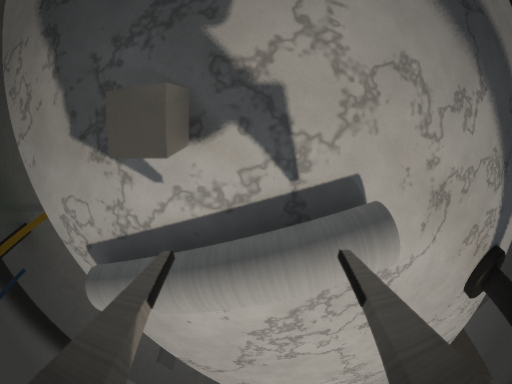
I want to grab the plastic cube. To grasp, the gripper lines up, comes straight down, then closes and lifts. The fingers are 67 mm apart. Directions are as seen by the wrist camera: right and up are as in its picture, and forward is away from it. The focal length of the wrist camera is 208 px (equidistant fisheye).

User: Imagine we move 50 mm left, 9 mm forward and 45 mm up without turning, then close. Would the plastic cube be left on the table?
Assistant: No

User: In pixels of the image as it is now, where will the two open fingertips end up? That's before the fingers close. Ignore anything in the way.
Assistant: (97, 155) and (217, 146)

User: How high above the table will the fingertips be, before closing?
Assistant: 16 mm

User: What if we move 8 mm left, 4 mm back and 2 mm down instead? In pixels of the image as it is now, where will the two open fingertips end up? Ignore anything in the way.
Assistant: (152, 260) and (322, 263)

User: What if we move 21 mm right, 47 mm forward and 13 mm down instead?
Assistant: (236, 254) and (339, 250)

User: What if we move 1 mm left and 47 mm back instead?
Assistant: (98, 309) and (408, 309)
